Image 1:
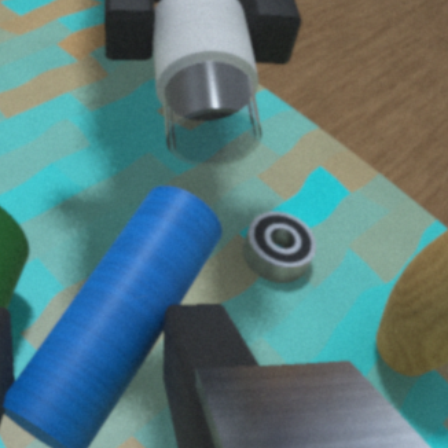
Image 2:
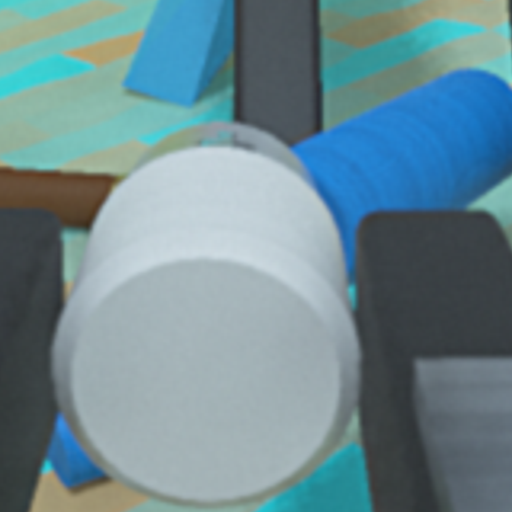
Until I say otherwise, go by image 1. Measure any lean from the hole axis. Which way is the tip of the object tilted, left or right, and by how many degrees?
Right, 31 degrees
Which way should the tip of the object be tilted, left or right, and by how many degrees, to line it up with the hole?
Left, 31 degrees
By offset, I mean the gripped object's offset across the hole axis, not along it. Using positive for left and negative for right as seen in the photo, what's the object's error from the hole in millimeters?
+8.2 mm
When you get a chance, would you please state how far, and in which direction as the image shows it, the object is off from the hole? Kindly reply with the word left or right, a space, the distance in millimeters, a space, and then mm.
left 8.2 mm
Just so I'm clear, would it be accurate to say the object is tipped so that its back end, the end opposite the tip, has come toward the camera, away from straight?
Yes
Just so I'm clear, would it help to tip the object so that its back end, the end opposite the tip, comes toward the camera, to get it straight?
No
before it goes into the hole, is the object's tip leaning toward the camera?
no
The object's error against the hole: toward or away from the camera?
Away
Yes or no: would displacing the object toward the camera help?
Yes
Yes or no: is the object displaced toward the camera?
No
